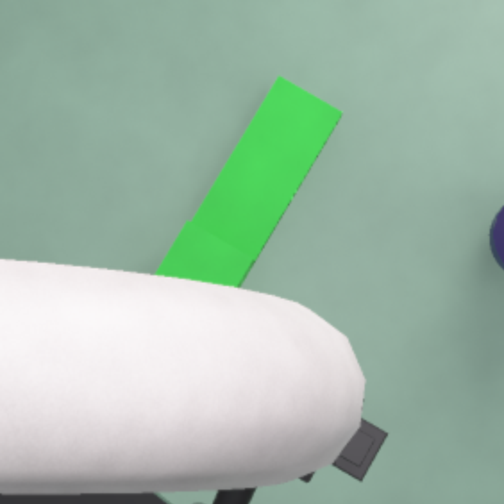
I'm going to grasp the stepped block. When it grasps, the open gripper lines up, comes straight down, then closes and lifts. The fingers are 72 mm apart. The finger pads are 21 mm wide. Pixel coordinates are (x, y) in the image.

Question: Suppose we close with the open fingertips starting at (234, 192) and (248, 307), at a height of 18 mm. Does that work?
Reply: No
